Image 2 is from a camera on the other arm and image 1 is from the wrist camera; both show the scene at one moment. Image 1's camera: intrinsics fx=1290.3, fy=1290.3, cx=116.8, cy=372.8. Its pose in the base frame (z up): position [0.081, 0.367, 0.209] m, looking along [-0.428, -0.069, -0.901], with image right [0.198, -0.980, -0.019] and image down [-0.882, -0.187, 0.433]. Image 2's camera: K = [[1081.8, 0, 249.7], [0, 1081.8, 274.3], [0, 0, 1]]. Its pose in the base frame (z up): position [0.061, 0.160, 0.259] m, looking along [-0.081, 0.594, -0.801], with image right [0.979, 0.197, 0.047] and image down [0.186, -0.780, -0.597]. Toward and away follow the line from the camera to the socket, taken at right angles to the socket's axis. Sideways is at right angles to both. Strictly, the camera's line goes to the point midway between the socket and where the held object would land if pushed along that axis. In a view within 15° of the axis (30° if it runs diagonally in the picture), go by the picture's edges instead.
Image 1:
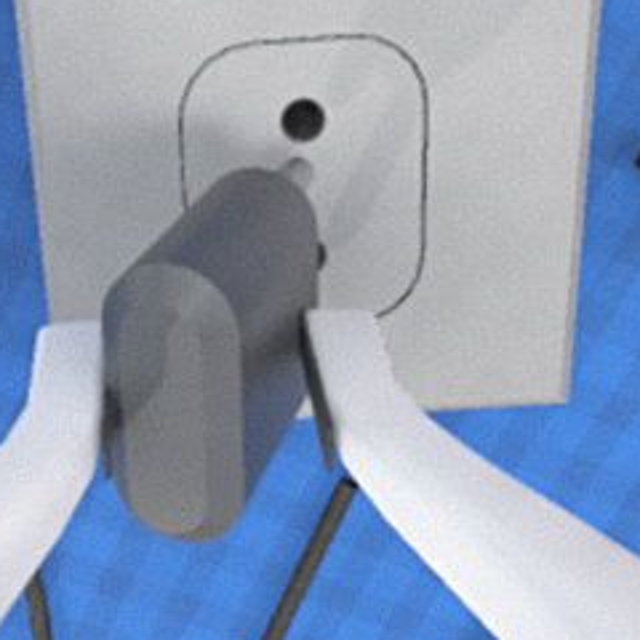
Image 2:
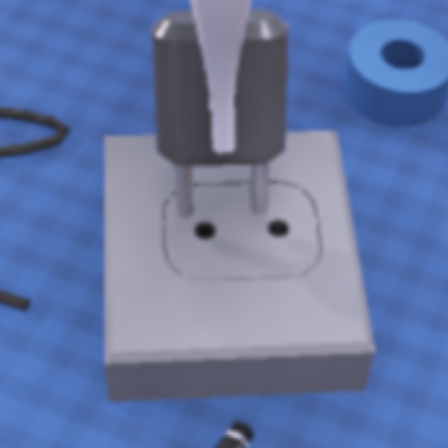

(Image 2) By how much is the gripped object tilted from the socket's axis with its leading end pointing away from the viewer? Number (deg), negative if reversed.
-21
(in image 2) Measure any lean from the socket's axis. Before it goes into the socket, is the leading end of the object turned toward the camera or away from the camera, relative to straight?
toward
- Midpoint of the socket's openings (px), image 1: [304, 190]
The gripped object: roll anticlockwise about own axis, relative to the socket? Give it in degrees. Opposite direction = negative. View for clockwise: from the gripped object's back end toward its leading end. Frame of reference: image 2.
-1
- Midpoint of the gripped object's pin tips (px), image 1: [299, 240]
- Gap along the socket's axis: 5 mm
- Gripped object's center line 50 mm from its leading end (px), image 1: [168, 416]
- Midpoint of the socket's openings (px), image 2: [241, 229]
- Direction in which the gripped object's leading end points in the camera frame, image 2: [0.00, 0.85, 0.53]
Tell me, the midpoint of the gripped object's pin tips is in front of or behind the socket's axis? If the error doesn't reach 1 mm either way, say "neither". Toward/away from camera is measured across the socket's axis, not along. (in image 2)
neither
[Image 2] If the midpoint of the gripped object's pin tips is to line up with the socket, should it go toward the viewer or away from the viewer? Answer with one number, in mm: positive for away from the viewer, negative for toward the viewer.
-1
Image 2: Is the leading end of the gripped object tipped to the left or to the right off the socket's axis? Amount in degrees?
Right, 3°
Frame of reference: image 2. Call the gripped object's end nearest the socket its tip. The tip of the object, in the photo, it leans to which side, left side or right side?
right
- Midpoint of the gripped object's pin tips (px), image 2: [222, 213]
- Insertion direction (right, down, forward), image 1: [0.02, -0.43, 0.90]
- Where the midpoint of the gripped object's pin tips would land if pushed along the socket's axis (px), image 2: [221, 226]
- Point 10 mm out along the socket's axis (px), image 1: [312, 214]
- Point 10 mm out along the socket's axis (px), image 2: [243, 204]
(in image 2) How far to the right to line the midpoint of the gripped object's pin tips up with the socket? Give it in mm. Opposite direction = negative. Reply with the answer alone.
5
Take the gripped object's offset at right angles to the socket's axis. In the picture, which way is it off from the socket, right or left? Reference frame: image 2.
left
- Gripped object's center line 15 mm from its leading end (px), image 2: [221, 160]
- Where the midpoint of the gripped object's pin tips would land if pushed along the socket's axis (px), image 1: [295, 227]
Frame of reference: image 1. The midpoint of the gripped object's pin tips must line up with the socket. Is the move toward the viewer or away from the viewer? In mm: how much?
Toward, 5 mm
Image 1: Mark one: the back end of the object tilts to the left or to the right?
left
